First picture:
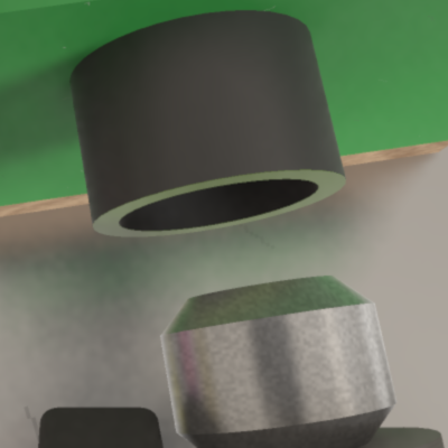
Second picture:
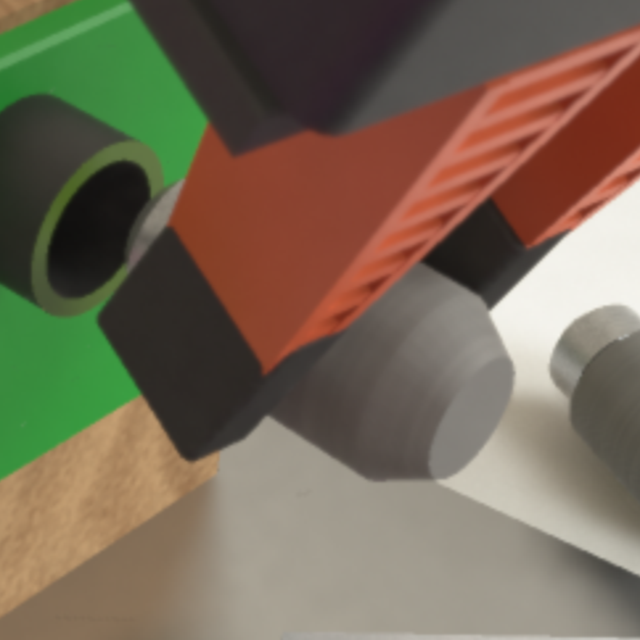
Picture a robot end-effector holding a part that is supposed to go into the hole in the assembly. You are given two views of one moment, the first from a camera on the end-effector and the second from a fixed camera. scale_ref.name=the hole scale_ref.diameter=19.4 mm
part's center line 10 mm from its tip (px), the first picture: (281, 402)
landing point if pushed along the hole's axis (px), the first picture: (239, 195)
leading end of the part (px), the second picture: (162, 228)
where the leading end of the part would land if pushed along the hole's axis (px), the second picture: (109, 199)

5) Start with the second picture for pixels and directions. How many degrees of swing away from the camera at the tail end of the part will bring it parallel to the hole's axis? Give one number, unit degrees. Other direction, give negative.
-1

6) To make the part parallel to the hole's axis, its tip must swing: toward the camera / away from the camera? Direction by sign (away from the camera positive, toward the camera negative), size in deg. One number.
1

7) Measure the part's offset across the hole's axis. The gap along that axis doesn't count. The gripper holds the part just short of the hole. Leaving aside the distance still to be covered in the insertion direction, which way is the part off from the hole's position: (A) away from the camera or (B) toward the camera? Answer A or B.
B

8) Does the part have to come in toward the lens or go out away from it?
out
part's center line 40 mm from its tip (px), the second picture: (421, 387)

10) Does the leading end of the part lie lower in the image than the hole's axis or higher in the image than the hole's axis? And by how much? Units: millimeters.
higher, 4.0 mm

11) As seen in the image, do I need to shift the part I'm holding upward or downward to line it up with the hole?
downward

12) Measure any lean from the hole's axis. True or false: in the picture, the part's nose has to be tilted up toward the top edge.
False
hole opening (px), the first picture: (217, 206)
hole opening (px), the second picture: (98, 230)
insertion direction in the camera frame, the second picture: [-0.74, -0.41, 0.53]
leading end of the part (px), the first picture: (259, 288)
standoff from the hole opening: 8.7 mm
